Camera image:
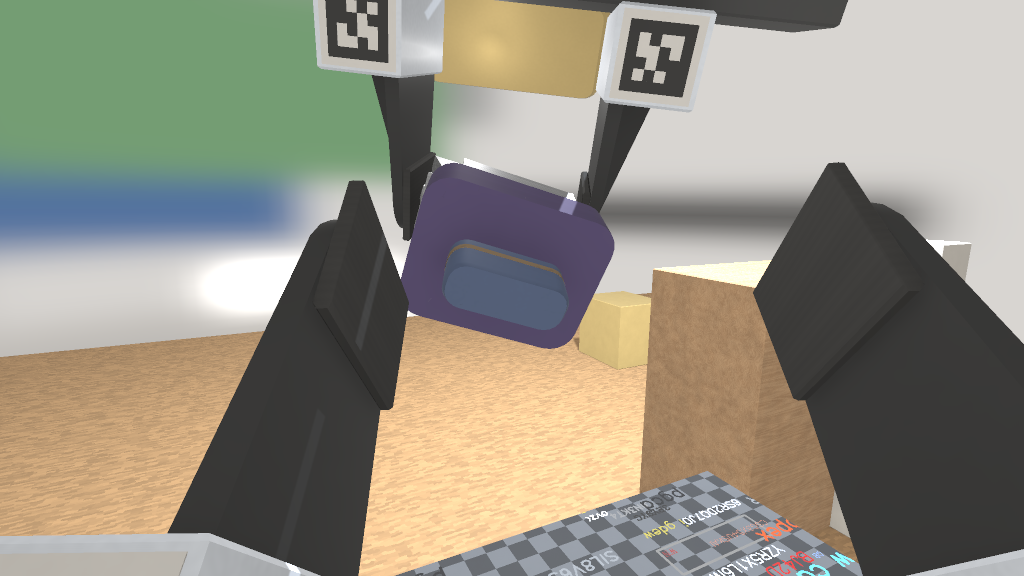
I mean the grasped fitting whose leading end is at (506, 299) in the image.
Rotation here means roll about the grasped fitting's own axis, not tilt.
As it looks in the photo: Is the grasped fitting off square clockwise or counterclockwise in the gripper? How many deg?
Clockwise, 13°
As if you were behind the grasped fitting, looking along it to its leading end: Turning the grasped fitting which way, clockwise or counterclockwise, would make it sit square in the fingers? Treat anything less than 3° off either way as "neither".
Clockwise
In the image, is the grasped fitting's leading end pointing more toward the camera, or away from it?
Toward
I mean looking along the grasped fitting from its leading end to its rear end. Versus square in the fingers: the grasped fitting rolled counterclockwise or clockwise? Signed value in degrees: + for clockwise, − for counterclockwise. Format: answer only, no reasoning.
13
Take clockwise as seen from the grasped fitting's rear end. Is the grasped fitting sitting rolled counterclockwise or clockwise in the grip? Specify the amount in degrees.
Counterclockwise, 13°
